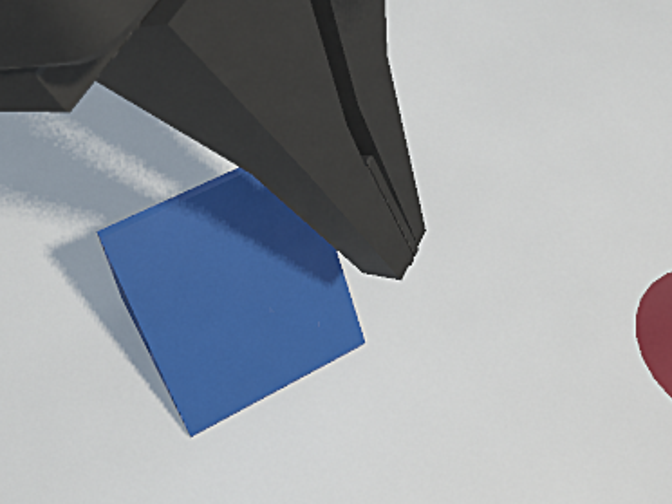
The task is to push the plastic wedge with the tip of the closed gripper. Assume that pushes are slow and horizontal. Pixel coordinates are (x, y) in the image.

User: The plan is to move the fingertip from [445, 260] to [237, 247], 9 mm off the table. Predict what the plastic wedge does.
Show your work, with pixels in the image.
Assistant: In the image, it goes mostly left.
The center of mass is at [231, 282]. Projected to the push's height, it's at [230, 290].
The push's line passes above the center of mass.
Pushing left, above the center of mass, turns it counterclockwise.
Answer: It slides, and turns counterclockwise by about 45° (seen from above).
